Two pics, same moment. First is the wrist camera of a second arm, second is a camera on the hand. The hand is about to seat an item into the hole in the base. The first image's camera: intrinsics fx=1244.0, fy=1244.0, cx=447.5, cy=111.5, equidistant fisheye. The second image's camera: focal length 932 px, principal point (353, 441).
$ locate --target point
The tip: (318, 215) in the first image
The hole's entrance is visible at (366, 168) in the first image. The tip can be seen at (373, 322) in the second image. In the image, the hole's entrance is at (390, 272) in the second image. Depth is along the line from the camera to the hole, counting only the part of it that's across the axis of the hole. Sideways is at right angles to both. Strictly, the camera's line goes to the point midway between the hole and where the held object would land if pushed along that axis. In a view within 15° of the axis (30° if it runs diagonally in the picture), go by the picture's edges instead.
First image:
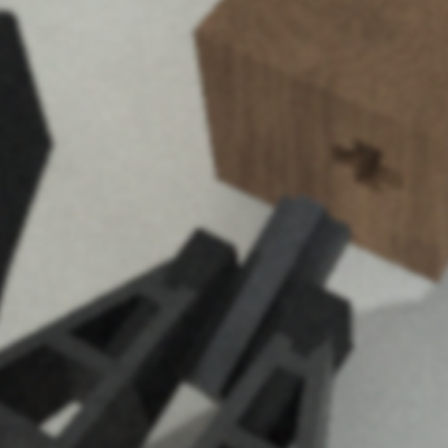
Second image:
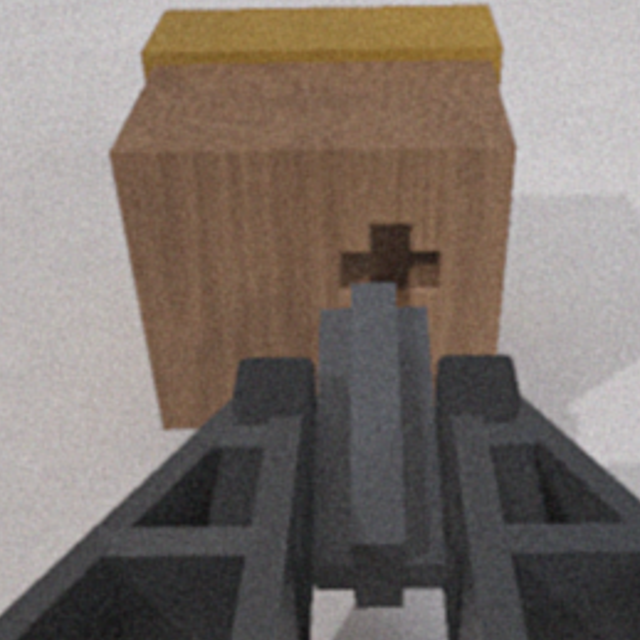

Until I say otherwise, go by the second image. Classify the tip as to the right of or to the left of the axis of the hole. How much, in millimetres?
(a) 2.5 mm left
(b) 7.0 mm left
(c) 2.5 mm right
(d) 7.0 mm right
a
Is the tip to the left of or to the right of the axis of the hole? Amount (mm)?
2.5 mm left
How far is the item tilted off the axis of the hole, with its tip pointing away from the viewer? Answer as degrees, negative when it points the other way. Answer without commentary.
-12.0
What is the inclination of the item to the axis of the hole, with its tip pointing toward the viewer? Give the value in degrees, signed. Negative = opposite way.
12.0
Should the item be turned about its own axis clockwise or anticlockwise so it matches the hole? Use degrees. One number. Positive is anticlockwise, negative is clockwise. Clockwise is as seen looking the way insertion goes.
-0.3
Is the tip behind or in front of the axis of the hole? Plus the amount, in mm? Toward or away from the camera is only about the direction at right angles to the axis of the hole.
0.3 mm in front
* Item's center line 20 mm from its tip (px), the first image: (264, 307)
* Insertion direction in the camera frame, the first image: [0.45, -0.68, 0.58]
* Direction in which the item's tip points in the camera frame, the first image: [0.45, -0.80, 0.41]
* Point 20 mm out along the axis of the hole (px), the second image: (393, 350)
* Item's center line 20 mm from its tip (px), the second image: (376, 440)
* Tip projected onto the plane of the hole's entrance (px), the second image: (373, 270)
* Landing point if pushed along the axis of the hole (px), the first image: (354, 162)
